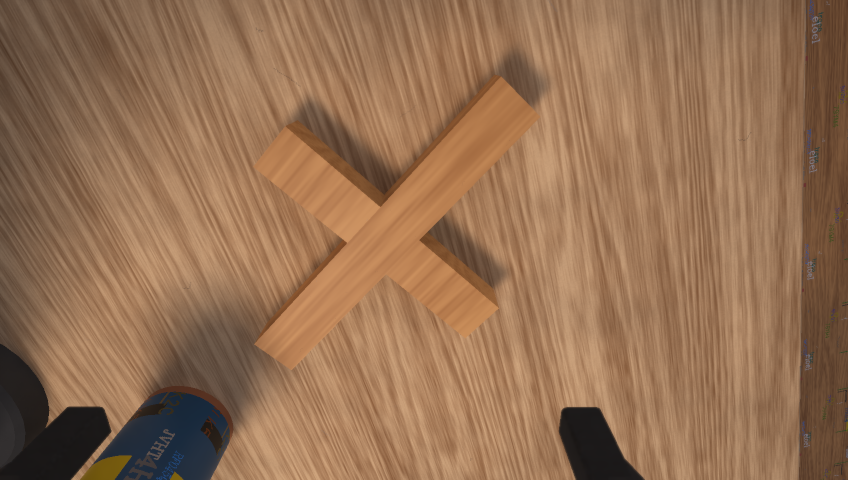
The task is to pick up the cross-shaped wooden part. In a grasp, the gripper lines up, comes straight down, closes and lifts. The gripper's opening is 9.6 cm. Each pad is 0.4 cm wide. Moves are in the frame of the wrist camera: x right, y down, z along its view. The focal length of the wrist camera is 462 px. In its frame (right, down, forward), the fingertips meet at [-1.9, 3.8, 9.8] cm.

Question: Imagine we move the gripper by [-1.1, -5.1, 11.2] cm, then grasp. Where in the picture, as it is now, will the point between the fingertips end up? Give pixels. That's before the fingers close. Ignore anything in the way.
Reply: [358, 212]

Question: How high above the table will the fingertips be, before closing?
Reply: 1.1 cm

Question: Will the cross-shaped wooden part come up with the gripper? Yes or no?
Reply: Yes

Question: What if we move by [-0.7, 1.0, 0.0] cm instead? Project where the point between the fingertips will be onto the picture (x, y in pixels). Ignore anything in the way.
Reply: [302, 467]

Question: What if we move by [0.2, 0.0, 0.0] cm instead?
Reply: [341, 419]

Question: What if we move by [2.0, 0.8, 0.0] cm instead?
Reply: [425, 458]

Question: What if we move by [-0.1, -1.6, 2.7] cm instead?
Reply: [347, 323]
